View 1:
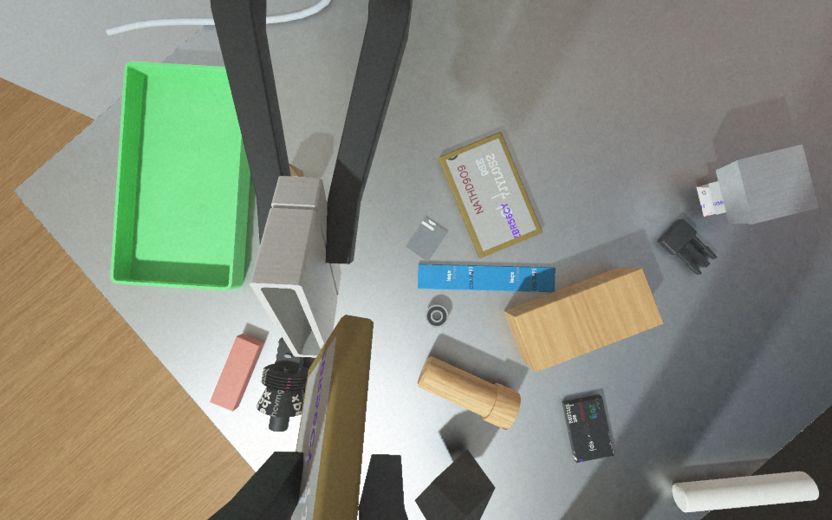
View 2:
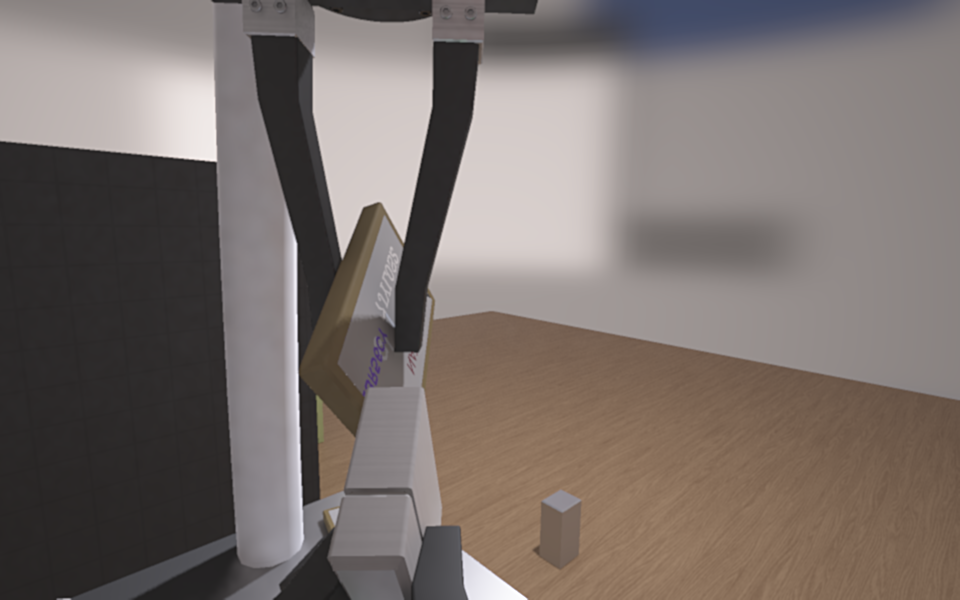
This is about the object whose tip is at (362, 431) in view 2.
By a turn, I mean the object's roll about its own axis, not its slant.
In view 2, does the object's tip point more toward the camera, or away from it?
toward

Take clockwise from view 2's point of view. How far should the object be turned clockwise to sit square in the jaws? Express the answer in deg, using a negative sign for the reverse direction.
22
